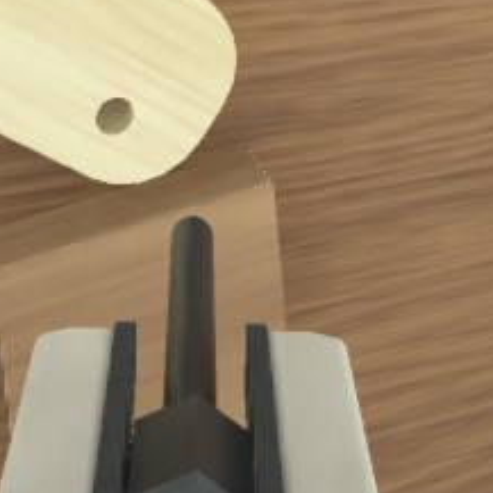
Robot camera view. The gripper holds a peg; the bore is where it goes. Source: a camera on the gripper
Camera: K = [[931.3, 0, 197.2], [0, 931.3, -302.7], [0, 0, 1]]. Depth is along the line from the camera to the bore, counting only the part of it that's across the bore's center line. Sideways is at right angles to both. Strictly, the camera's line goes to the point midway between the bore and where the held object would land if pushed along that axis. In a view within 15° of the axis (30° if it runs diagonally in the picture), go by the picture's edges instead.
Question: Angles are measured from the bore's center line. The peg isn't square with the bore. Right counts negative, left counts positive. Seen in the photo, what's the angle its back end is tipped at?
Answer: 16°
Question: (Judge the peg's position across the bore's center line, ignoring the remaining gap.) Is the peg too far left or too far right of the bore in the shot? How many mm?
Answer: Right, 2.3 mm
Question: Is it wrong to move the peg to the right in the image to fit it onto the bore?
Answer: Yes
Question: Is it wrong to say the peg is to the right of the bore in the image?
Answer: No
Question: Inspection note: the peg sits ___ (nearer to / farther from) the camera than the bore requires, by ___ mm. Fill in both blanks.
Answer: Nearer to, 2.7 mm
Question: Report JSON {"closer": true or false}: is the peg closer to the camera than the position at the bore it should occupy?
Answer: {"closer": true}
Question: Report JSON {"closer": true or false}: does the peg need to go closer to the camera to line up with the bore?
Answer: {"closer": false}
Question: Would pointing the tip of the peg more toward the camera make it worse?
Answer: No
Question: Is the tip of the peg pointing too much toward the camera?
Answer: No
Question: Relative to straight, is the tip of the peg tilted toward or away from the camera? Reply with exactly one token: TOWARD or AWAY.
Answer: AWAY
